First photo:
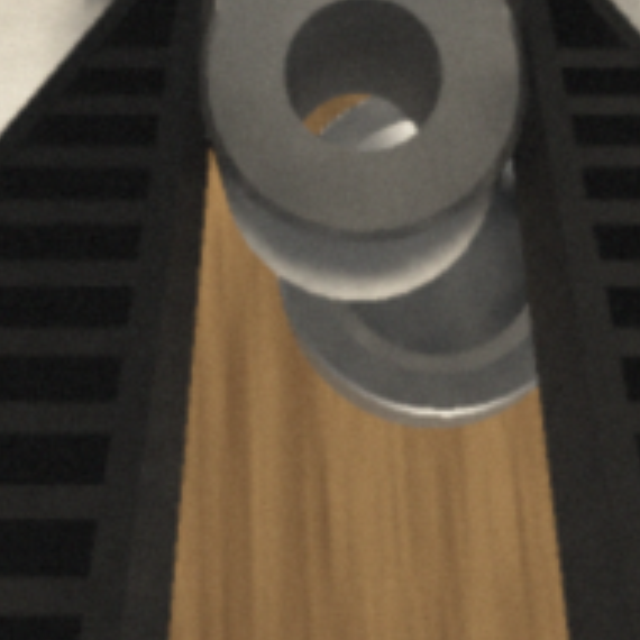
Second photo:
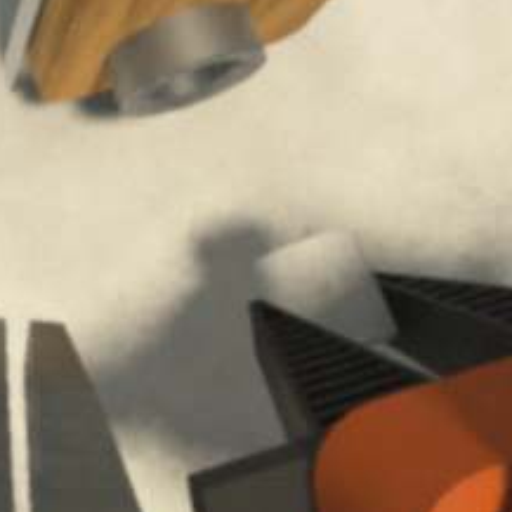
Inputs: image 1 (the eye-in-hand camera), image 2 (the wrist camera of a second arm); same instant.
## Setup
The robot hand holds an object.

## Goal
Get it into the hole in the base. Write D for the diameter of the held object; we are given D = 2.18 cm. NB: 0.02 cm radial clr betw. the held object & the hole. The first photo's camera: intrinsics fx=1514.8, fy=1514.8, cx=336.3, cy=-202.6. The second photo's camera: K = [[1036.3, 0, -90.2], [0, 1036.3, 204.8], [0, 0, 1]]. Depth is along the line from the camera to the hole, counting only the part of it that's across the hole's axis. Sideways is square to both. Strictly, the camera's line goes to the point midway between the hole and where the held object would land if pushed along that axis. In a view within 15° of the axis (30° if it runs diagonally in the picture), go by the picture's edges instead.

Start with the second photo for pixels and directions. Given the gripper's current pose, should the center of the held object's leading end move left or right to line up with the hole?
Left

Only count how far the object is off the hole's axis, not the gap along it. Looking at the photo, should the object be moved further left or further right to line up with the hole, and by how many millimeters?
Further left, 9 mm

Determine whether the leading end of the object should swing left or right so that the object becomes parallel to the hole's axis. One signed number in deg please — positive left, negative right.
-1

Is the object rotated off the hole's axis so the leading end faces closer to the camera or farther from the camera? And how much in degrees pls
Farther, 2°
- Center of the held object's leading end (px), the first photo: [357, 158]
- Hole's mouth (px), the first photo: [436, 240]
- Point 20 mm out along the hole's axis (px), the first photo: [449, 193]
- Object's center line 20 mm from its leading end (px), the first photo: [362, 88]
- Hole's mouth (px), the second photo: [193, 86]
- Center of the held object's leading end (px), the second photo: [302, 247]
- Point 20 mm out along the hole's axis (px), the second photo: [224, 167]
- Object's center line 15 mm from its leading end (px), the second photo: [330, 312]
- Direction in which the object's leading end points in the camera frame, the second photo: [-0.28, -0.92, 0.27]
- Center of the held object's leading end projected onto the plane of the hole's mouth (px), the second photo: [233, 72]
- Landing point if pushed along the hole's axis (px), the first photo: [352, 266]
